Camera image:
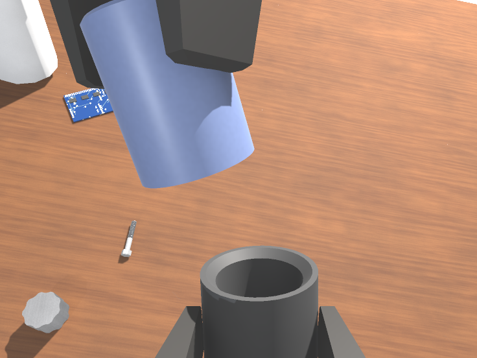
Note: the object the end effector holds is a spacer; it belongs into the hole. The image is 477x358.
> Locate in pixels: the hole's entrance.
(259, 268)
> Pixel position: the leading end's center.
(198, 163)
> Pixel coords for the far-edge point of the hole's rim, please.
(255, 250)
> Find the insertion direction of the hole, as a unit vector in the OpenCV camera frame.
[0.02, 0.99, 0.16]
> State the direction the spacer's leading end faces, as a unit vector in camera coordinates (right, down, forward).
[0.27, 0.93, 0.26]
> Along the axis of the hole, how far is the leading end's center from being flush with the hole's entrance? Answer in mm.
26.8 mm
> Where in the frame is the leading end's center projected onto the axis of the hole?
(256, 149)
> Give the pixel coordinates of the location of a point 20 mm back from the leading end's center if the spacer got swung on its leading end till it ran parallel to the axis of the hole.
(192, 35)
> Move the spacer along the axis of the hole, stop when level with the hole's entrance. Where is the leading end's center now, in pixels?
(206, 314)
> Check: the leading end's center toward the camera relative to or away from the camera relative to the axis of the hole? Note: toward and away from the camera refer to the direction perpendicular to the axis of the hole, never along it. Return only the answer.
Toward
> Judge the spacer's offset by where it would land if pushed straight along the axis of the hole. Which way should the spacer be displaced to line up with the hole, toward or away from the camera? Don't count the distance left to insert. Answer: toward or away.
away
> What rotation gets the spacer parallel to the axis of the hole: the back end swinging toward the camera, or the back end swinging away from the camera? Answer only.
Away
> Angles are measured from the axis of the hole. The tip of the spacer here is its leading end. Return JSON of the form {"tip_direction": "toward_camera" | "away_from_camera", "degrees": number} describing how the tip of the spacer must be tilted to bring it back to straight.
{"tip_direction": "toward_camera", "degrees": 5.4}
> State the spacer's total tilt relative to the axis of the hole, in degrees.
15.7°
